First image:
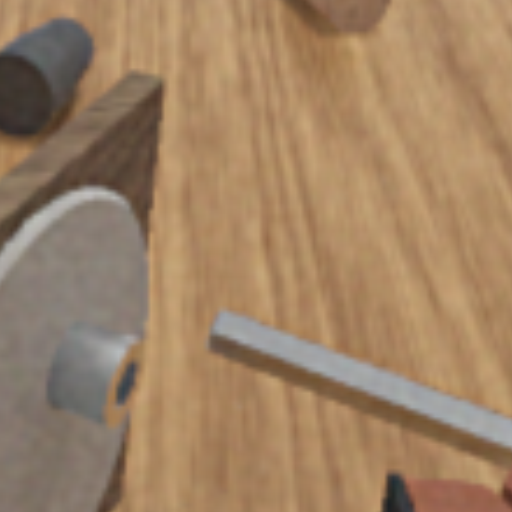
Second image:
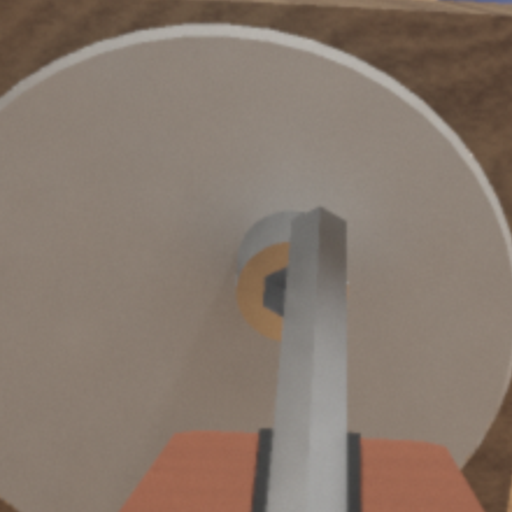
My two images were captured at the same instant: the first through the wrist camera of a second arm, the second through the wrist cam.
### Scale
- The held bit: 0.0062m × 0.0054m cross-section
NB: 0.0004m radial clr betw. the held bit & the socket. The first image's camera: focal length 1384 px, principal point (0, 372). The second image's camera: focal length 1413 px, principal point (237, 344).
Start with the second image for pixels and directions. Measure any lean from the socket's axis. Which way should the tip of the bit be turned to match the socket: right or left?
Left

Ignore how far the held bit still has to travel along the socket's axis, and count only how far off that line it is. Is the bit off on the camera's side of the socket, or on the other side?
the camera's side

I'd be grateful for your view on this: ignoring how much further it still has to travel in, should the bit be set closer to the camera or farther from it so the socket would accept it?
farther

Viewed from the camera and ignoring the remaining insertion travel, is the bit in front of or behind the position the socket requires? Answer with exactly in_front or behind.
in_front

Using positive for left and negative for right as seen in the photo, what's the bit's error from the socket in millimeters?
-3.1 mm
